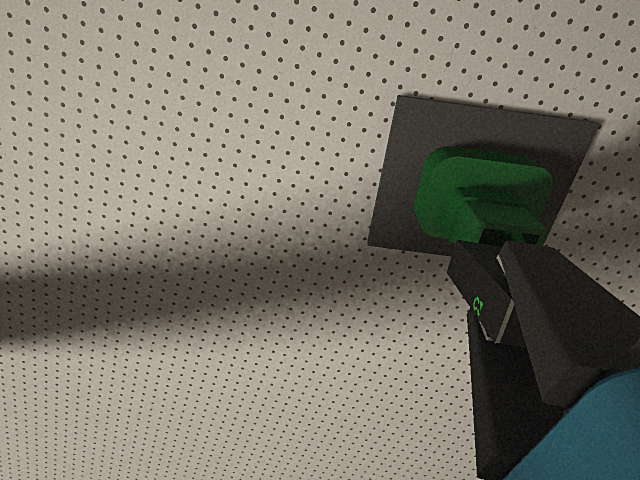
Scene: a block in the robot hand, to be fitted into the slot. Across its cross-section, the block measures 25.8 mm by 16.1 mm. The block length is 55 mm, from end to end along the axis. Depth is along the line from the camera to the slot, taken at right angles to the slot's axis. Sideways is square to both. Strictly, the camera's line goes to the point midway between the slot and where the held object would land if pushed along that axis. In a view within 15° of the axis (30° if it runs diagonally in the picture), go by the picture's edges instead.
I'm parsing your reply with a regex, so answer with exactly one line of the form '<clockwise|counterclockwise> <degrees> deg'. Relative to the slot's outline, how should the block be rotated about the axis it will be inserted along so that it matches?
counterclockwise 2 deg
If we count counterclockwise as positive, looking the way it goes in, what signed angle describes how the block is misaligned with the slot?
-2°
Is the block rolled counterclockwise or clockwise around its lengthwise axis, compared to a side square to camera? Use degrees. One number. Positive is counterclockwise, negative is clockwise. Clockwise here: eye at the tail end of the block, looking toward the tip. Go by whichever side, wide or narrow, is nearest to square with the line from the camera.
35
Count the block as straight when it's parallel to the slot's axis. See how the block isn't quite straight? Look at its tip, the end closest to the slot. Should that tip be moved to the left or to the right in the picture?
Right
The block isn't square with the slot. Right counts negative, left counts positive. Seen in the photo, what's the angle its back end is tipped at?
-7°
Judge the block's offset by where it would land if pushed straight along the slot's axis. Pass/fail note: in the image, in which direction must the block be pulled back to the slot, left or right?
Right
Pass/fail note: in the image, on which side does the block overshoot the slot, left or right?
Left
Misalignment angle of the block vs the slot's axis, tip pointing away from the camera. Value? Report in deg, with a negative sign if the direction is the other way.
6
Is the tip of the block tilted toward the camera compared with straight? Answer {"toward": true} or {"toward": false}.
{"toward": false}
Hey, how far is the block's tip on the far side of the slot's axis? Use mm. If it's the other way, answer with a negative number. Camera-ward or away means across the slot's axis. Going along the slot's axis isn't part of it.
-14.0
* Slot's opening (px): [505, 247]
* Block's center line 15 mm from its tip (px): [492, 274]
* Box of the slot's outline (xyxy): [472, 228, 540, 266]
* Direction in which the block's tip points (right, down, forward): [0.02, -0.34, 0.94]
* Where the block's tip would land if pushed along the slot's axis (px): [467, 241]
